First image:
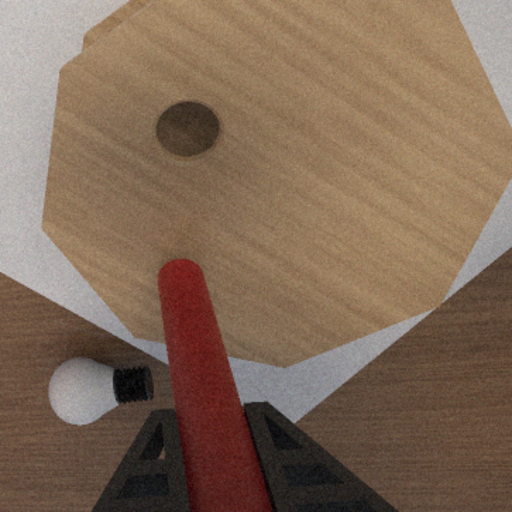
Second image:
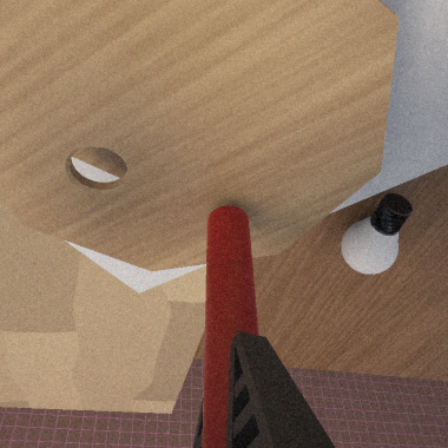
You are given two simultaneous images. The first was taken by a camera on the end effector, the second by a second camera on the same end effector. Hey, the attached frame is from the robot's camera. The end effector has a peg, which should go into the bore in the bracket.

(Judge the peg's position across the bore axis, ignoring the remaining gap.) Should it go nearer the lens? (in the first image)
Yes
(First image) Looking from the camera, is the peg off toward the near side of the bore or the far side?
Far side
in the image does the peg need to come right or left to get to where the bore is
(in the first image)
right
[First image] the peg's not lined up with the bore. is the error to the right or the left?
to the left
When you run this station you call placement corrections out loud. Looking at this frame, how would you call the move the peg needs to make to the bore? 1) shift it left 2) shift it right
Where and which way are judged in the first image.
2
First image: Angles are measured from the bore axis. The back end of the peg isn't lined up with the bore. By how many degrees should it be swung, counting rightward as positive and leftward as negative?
-6°
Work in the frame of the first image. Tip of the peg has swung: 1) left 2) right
1
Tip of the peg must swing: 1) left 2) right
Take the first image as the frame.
2
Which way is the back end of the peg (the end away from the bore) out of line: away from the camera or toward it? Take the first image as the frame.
Toward it
